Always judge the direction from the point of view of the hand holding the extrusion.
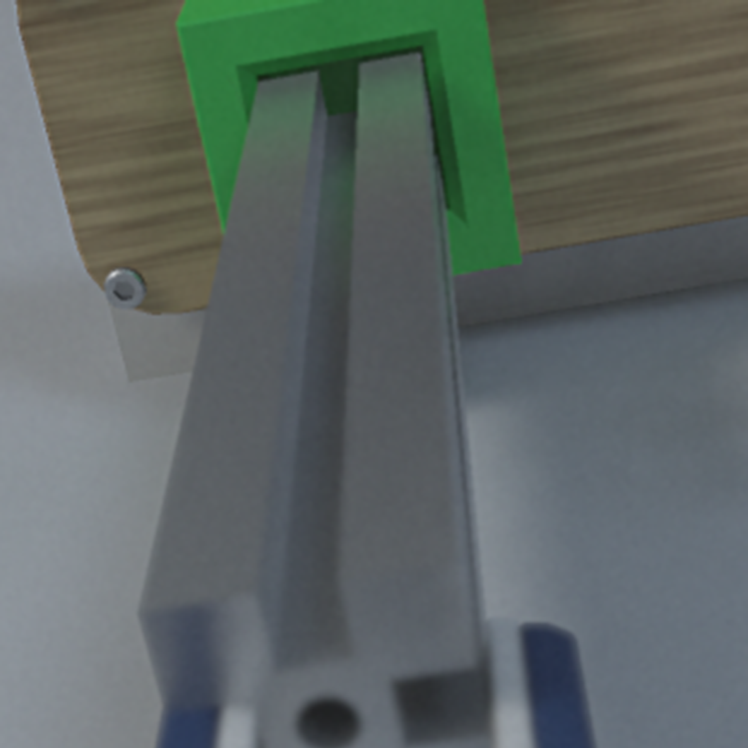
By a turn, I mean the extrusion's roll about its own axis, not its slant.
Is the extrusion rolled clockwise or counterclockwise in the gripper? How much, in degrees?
counterclockwise, 10 degrees
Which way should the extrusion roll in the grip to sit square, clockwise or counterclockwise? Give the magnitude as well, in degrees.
clockwise, 10 degrees
